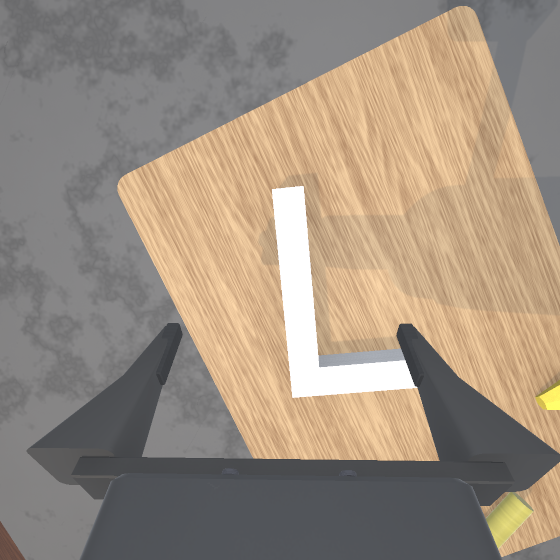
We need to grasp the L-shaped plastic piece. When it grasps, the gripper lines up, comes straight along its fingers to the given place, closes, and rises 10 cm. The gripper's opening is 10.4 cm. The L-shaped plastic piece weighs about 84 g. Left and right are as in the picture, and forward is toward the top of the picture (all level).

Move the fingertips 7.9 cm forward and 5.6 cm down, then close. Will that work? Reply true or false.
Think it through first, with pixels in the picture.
Open fingertips: [206, 181] and [372, 179]
Their height above the table: 2.4 cm
Way in: clear.
Between the pads: nothing. They close 0.2 cm to the side of it.
Answer: false

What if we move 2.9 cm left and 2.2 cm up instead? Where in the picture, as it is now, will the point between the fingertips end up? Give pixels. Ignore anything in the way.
[219, 343]

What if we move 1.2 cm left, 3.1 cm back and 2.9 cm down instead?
[267, 366]

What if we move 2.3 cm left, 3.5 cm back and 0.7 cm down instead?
[244, 390]

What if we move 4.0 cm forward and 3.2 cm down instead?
[288, 244]

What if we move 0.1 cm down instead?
[288, 328]

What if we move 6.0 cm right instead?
[413, 330]

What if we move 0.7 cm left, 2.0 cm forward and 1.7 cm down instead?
[275, 283]
